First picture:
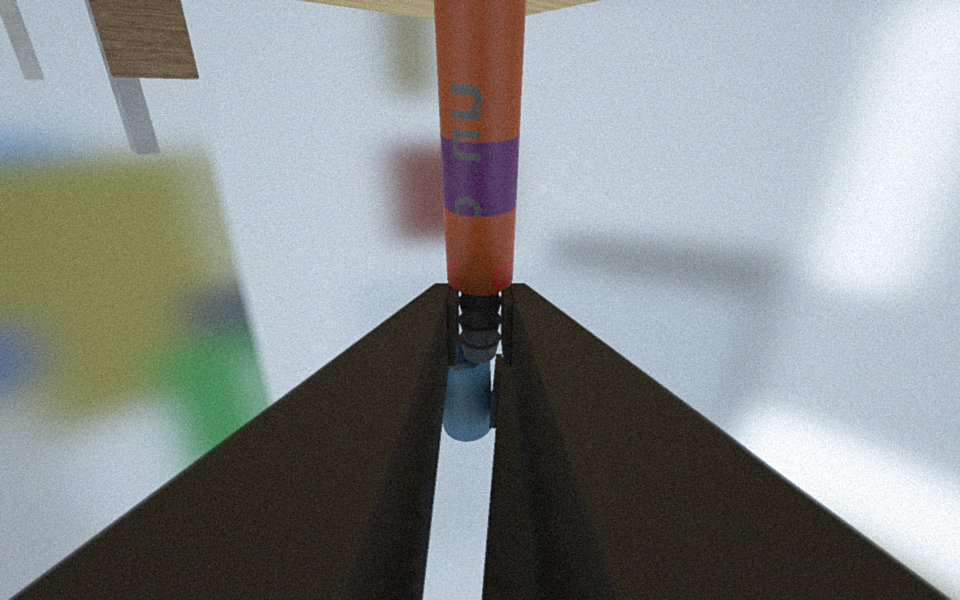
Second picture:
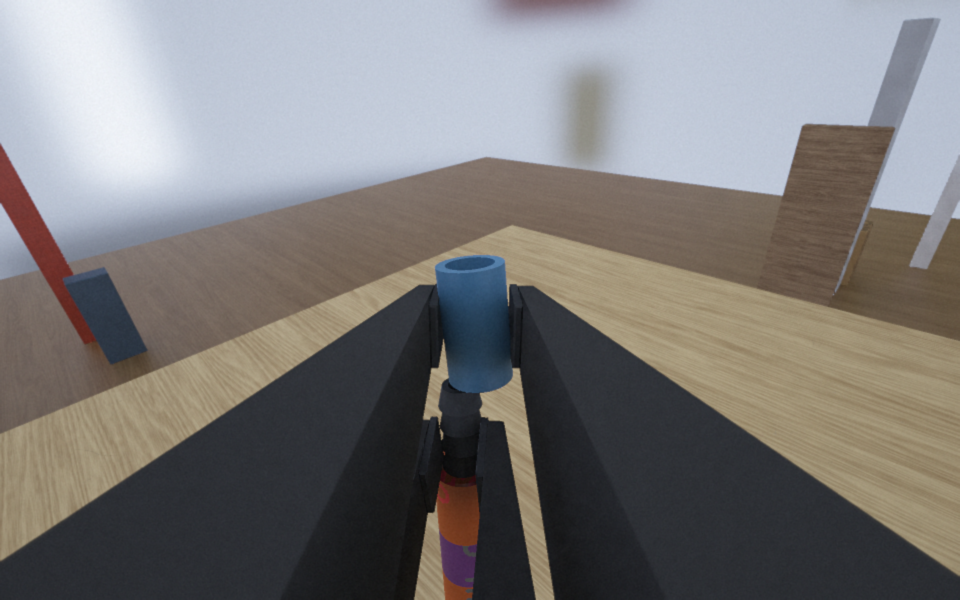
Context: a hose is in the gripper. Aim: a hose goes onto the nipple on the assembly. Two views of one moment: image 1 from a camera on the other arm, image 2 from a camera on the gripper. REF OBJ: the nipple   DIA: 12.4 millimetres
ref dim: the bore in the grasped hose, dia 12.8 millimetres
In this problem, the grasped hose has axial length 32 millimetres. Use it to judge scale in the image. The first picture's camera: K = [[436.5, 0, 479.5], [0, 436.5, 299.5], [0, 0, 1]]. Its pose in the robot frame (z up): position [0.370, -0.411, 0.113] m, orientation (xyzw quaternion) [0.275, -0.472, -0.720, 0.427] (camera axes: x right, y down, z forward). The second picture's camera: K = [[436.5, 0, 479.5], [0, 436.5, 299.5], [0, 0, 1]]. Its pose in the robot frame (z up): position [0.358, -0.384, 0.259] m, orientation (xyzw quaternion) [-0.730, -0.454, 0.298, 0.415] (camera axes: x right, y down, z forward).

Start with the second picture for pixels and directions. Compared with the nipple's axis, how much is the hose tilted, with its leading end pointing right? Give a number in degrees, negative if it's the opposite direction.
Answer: 2.8

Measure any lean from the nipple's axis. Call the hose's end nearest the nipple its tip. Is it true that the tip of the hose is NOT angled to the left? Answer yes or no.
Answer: yes
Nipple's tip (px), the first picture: x=479, y=352
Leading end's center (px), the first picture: x=461, y=350
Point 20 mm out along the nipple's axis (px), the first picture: x=479, y=399
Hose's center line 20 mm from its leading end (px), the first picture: x=465, y=396
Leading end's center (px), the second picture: x=480, y=376
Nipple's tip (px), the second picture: x=459, y=384
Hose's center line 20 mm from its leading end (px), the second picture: x=474, y=308
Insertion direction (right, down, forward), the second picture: [0.04, 0.94, 0.33]
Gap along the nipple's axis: 1 mm
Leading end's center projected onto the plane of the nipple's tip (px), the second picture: x=481, y=380
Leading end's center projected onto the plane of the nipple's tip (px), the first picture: x=461, y=347
